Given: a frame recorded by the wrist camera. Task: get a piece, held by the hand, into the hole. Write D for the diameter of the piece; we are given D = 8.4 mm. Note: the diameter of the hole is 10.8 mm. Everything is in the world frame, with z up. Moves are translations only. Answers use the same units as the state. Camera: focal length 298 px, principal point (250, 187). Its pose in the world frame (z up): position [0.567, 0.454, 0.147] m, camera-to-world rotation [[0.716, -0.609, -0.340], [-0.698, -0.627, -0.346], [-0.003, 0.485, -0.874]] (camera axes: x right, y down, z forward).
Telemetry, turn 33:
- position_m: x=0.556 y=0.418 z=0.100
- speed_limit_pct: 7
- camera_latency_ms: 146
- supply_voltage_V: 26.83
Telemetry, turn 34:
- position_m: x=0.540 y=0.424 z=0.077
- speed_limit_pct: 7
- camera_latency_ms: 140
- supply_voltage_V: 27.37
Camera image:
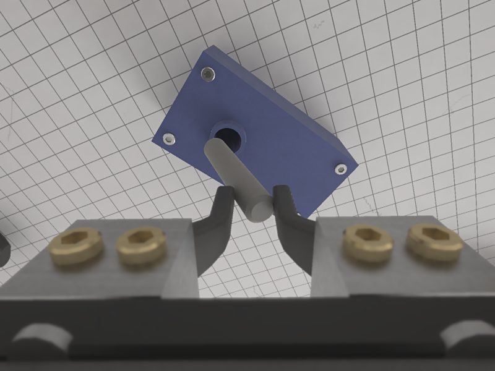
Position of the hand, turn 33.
x=0.556 y=0.418 z=0.100

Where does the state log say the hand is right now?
x=0.540 y=0.424 z=0.077
